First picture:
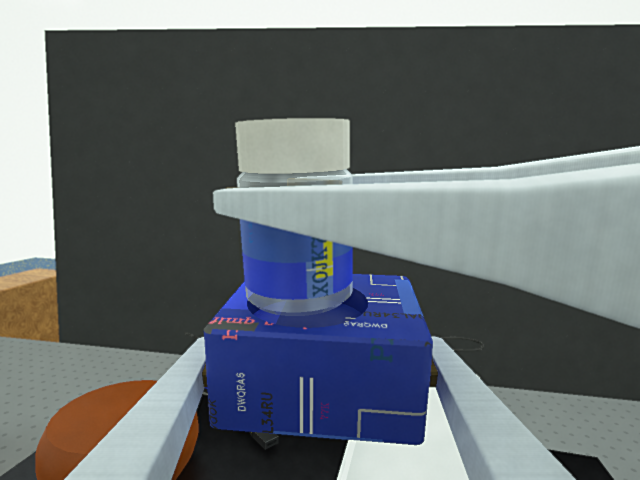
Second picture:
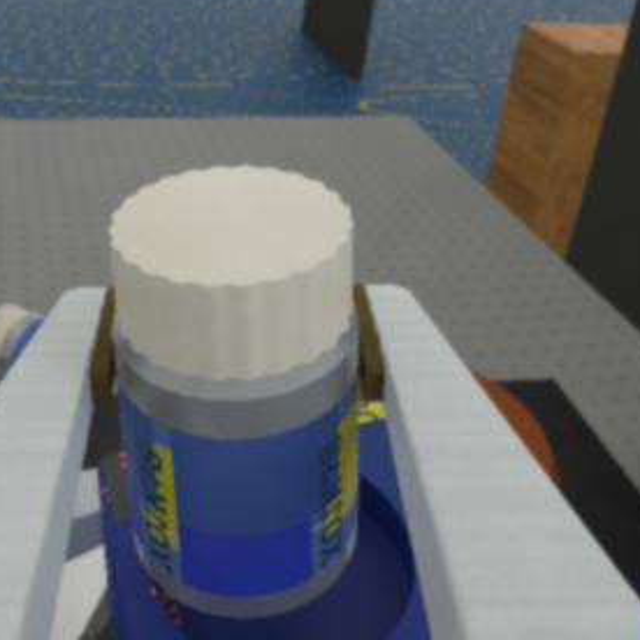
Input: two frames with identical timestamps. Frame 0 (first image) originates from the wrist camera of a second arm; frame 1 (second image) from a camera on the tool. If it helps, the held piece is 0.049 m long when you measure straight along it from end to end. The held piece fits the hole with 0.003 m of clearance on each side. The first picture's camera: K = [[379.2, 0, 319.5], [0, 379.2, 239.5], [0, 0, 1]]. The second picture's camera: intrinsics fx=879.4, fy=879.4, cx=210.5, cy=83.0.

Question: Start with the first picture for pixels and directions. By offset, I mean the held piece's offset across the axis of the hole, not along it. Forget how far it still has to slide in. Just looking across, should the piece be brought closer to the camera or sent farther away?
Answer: farther away
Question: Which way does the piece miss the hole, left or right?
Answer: left
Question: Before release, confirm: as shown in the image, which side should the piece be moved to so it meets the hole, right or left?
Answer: Right
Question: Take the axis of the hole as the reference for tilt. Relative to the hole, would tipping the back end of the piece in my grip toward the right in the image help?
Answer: Yes
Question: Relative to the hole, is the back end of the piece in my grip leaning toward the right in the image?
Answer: No
